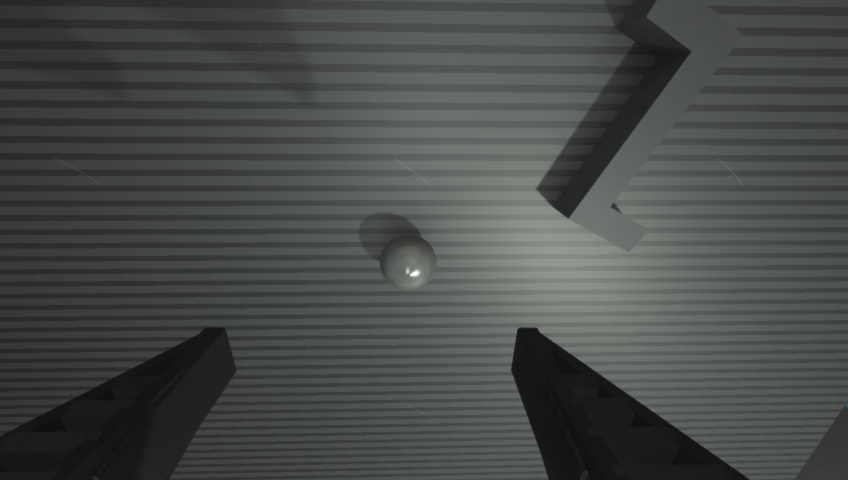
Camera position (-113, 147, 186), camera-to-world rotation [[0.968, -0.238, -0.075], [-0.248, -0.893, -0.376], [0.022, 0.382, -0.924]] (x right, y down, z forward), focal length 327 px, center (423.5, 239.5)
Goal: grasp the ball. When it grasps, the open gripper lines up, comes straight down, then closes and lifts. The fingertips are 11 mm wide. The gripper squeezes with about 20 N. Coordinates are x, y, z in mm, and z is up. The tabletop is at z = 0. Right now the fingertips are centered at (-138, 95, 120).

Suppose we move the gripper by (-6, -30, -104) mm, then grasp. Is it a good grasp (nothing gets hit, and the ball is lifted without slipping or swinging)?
Yes.
